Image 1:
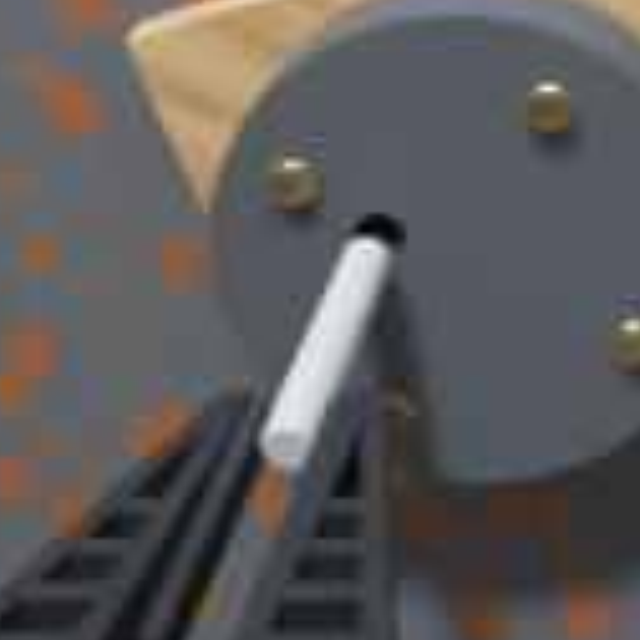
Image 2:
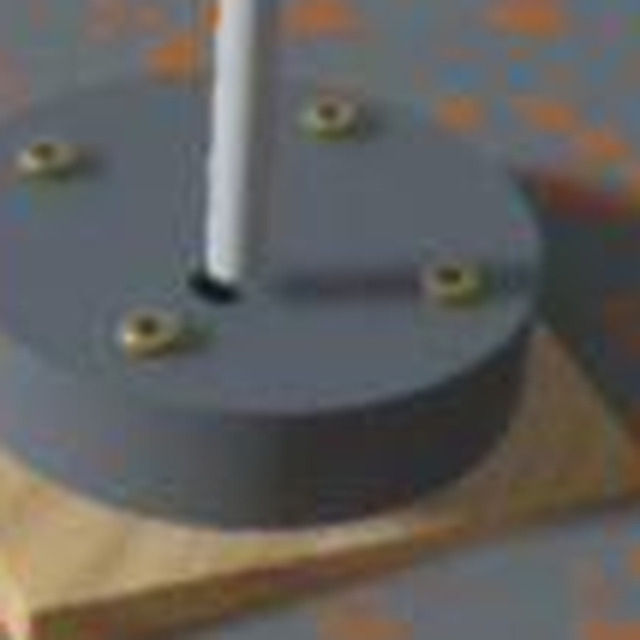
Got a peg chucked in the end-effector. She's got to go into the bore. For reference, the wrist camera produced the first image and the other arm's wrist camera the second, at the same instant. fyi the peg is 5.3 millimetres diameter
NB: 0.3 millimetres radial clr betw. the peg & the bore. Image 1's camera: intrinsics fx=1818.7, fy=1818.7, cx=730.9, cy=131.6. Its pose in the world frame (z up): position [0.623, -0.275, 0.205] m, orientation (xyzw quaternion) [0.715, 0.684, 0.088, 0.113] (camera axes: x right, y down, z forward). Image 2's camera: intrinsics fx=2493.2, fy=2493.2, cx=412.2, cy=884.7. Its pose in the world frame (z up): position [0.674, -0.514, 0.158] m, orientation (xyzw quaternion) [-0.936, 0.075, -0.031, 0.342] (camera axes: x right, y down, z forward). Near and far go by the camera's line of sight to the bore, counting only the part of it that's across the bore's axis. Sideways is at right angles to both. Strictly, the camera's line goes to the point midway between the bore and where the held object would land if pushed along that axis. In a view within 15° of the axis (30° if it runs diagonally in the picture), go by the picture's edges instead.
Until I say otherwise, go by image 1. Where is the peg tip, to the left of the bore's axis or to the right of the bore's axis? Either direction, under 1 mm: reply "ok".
ok

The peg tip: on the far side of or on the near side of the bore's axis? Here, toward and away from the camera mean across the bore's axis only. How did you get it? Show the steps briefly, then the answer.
Image 1: tip at [368, 257], bore at [379, 237]
Image 2: tip at [237, 270], bore at [220, 286]
Let g be the gap along the axis, d the offset away from image 1's camera, and s the offset to the right in image 1
s ≈ -0.2 mm
In image 1 it looks 2.5 mm out along the axis: 0.46 g + 0.89 d = 2.5
In image 2 it looks 1.5 mm out along the axis: 0.83 g - 0.18 d + 0.53 s = 1.5
Solving: g = 2.3 mm, d = 1.6 mm
=> far side

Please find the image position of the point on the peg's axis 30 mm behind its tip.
[309, 397]

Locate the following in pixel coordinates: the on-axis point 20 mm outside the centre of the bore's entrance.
[343, 323]

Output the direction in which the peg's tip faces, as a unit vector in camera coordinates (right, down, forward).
[0.00, -0.37, 0.93]

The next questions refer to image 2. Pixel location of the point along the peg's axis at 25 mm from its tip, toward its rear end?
[251, 17]

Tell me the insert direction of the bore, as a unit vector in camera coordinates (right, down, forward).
[-0.10, 0.67, 0.73]

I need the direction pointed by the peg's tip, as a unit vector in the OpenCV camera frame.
[-0.10, 0.67, 0.73]

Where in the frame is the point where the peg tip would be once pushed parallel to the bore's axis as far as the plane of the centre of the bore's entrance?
[236, 291]

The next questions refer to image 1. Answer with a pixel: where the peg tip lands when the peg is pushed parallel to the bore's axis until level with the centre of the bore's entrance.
[372, 249]
